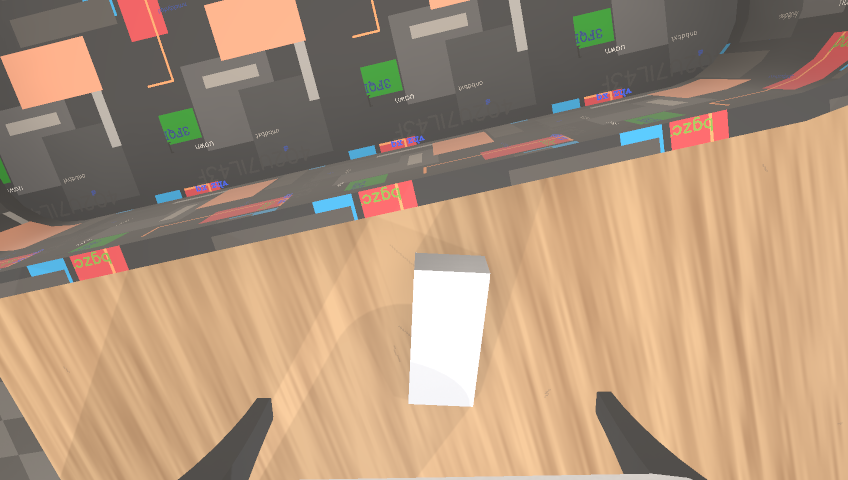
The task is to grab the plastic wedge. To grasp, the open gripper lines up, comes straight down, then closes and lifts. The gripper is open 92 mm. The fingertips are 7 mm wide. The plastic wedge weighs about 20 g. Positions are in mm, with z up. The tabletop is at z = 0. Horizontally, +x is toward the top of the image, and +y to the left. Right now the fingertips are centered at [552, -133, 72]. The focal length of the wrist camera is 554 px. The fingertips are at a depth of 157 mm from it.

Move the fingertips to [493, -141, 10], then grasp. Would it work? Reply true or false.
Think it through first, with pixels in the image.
Open fingertips: [341, 444] and [559, 440]
Their height above the table: 10 mm
Way in: clear.
Between the pads: nothing. They close 35 mm to the side of it.
Answer: false

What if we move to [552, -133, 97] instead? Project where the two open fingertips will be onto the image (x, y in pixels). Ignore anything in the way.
[245, 464] and [625, 458]

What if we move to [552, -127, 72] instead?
[254, 407] and [577, 401]
